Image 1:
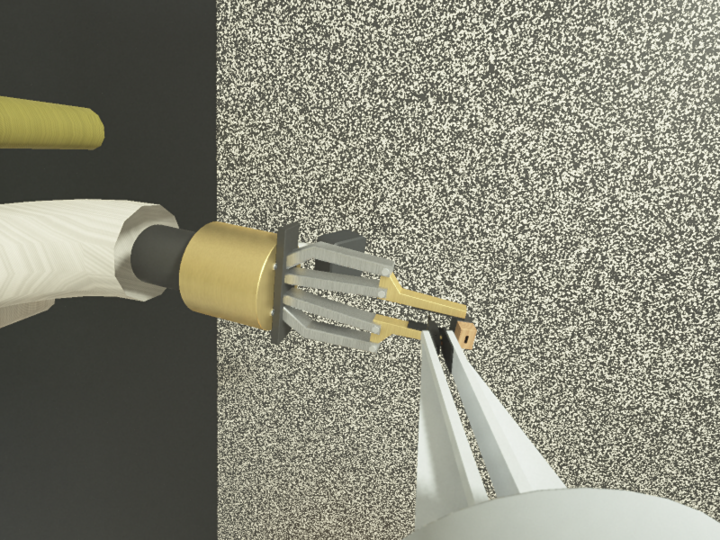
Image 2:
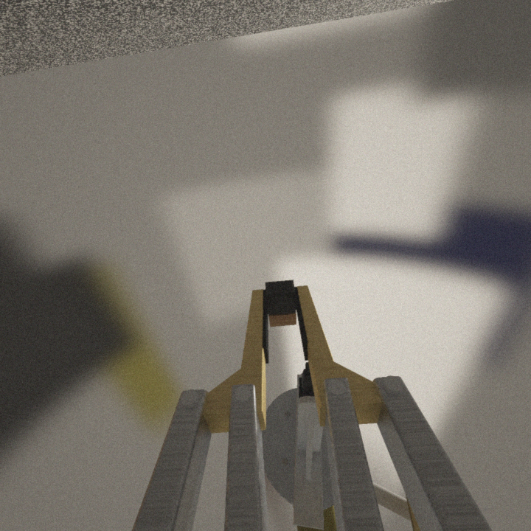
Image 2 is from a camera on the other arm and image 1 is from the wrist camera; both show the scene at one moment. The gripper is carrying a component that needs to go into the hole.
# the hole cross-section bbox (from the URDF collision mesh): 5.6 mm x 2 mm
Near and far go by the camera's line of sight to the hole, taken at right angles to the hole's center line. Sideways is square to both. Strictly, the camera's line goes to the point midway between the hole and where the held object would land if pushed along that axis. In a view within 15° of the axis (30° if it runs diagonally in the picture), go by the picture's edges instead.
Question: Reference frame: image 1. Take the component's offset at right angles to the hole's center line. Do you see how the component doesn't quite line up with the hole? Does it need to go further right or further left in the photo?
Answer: It needs to go further right.

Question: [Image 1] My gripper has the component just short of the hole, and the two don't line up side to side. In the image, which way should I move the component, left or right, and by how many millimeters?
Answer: Right, 15.8 mm

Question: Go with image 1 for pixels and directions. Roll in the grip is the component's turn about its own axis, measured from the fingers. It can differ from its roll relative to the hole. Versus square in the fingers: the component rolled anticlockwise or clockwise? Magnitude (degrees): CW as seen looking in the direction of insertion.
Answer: Unclear from this view: probably between 14.0° clockwise and 15.0° anticlockwise. A closer look or another angle would help.

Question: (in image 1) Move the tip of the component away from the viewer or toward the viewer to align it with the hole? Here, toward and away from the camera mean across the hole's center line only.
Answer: away

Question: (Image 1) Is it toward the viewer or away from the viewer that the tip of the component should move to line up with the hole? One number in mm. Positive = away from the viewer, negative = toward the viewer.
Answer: 21.7

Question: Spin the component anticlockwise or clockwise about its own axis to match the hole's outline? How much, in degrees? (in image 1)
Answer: Hard to tell from this view: somewhere between 16.0° clockwise and 12.0° anticlockwise. I'd look again from closer, or from another side.
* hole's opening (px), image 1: (466,339)
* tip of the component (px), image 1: (429,318)
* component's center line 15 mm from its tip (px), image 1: (431,330)
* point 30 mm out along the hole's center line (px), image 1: (480,369)
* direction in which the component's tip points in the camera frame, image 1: [0.08, -0.33, 0.94]
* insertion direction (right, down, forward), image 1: [0.04, -0.34, 0.94]
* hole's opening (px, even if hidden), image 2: (282,318)
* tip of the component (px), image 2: (311,363)
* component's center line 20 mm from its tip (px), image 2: (310,383)
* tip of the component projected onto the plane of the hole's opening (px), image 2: (311,363)
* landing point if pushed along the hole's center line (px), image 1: (428,317)

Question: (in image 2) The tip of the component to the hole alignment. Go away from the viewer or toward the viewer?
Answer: away
